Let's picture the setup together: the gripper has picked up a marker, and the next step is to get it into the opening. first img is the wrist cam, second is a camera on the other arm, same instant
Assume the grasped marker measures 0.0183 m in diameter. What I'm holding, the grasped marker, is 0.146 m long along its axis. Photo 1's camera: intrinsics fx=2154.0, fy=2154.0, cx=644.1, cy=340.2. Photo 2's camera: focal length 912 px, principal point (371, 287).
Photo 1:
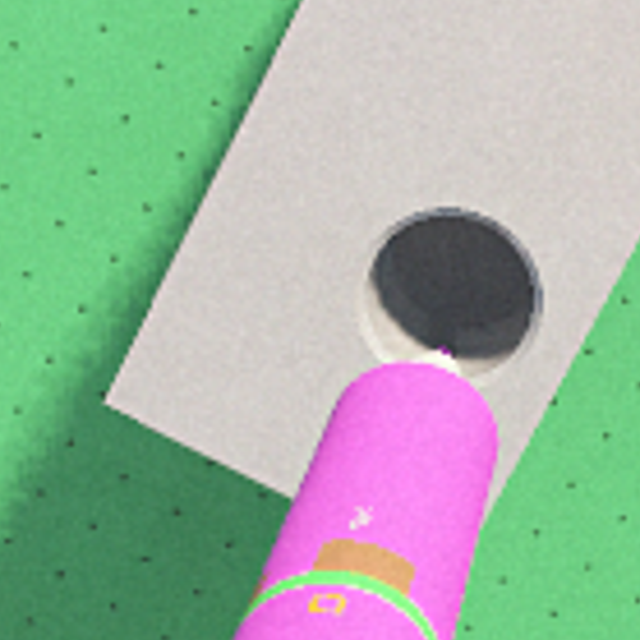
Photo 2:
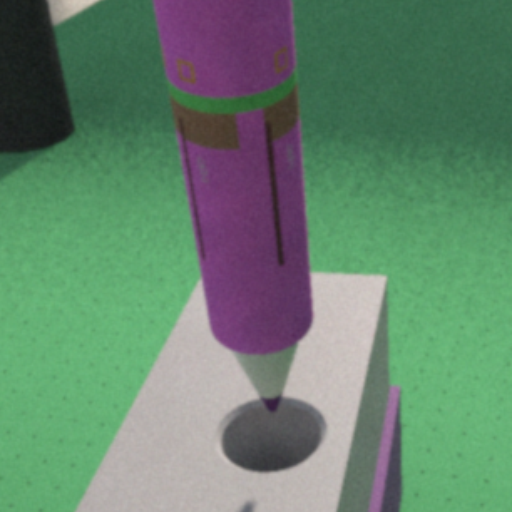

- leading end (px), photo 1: (442, 354)
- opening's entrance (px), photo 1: (448, 300)
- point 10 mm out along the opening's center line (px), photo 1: (440, 319)
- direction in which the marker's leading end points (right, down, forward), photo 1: [0.04, -0.38, 0.93]
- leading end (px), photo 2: (272, 408)
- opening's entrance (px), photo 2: (270, 432)
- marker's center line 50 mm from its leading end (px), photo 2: (247, 197)
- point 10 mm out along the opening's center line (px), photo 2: (266, 394)
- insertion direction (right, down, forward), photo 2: [0.03, 0.84, 0.54]
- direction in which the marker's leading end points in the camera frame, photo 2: [0.01, 0.75, 0.66]
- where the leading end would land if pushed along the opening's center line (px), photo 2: (277, 445)
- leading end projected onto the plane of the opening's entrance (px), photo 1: (450, 334)
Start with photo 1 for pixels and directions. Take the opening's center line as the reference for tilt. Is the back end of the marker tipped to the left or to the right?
left
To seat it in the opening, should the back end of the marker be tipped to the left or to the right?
right
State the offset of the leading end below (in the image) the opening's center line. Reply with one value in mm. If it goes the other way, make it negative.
+4
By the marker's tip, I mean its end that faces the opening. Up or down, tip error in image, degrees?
Up 8°
